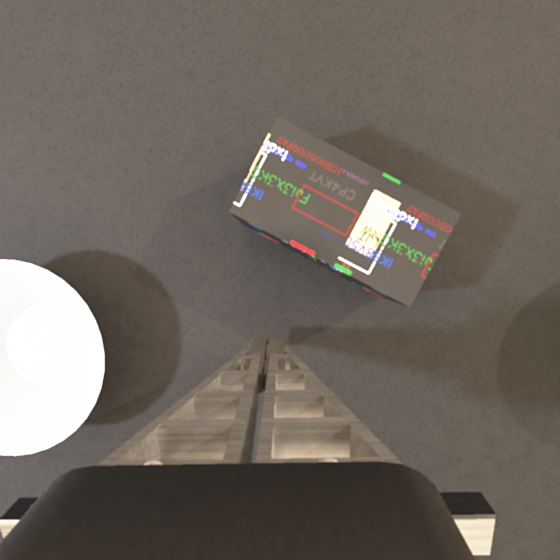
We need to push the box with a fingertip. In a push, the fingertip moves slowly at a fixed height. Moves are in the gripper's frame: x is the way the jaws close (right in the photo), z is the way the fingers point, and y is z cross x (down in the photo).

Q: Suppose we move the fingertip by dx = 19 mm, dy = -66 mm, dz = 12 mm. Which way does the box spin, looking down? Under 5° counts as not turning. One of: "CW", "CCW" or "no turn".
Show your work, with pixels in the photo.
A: The push goes from (267, 346) to (302, 206).
In the photo, it goes mostly up.
The center of mass is at (336, 220).
The push's line passes left of the center of mass.
Pushing up, left of the center of mass, turns it clockwise.
Answer: CW

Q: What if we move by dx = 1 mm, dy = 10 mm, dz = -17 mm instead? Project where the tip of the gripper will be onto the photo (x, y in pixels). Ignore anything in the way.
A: (268, 383)

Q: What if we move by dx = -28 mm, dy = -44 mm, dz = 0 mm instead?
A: (203, 259)

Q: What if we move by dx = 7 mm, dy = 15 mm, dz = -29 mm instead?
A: (281, 412)

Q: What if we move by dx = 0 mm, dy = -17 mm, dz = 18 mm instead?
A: (268, 303)
